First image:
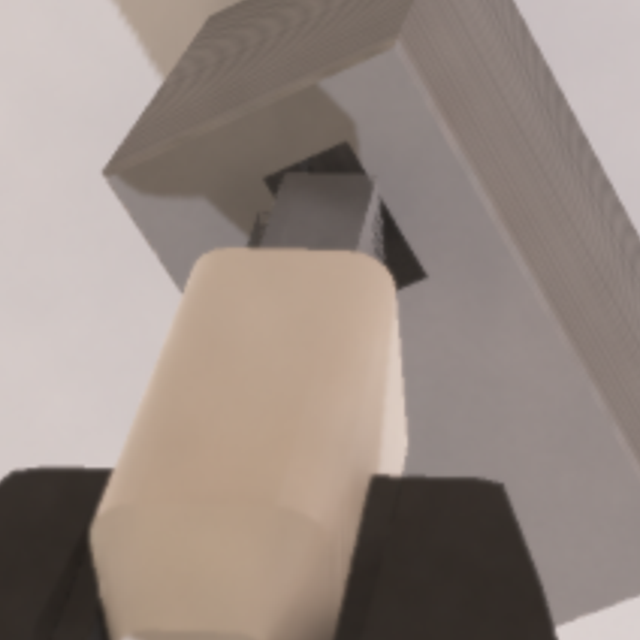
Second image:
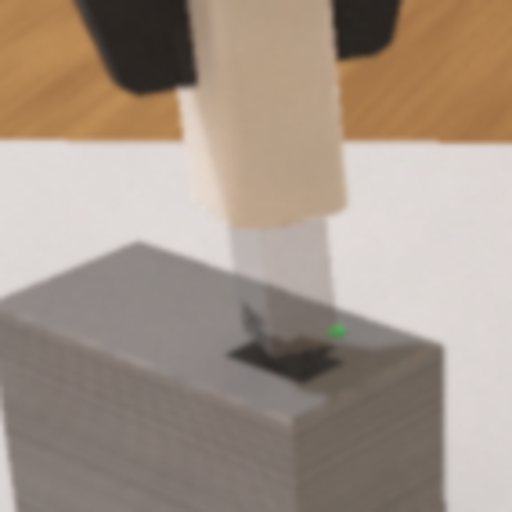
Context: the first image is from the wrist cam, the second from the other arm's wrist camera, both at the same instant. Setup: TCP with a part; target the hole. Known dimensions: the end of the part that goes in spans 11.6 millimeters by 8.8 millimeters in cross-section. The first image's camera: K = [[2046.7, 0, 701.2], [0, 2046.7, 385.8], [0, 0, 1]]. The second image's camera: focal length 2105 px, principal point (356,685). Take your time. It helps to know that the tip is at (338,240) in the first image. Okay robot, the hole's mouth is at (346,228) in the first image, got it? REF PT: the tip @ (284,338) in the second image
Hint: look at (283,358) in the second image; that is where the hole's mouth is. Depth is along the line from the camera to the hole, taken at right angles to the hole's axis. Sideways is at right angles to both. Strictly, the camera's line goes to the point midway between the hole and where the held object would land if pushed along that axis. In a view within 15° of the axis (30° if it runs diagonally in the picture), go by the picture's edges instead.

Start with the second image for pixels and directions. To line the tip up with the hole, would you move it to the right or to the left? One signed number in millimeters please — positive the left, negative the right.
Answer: 0.2

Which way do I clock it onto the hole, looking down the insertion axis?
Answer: Counterclockwise

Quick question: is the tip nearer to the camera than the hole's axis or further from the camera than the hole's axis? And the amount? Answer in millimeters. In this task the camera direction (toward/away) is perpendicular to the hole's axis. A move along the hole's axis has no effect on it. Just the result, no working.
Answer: Nearer, 0.2 mm

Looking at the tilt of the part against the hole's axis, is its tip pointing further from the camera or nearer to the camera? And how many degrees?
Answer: Nearer, 5.8°

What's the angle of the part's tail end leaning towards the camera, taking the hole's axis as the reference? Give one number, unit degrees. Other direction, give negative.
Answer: -5.8

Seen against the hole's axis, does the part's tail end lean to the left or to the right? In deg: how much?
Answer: Left, 2.9°

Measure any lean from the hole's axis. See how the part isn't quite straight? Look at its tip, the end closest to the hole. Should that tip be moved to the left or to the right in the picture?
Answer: Left
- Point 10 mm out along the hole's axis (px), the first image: (320,290)
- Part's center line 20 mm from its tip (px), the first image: (290,404)
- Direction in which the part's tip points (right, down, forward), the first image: [0.01, -0.59, 0.81]
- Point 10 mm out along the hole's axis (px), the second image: (279,275)
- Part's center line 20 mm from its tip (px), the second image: (264,159)
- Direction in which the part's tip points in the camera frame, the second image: [0.09, 0.88, 0.47]
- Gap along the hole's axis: 2.6 mm
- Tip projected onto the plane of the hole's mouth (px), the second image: (285,359)
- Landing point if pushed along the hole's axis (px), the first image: (344,225)
